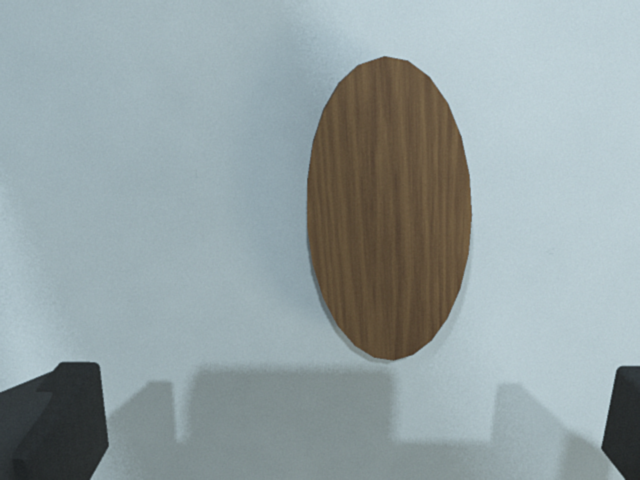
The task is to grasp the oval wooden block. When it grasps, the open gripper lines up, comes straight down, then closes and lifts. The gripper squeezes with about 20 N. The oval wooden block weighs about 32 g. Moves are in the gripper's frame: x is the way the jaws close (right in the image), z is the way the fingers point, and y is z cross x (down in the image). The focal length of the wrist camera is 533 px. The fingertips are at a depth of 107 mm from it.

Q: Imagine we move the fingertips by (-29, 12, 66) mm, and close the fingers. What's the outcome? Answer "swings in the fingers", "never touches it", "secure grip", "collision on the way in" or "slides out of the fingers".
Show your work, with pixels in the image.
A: Open fingertips: (93, 319) and (404, 322)
Their height above the table: 9 mm
Way in: a finger hits the oval wooden block at (431, 302).
Answer: collision on the way in
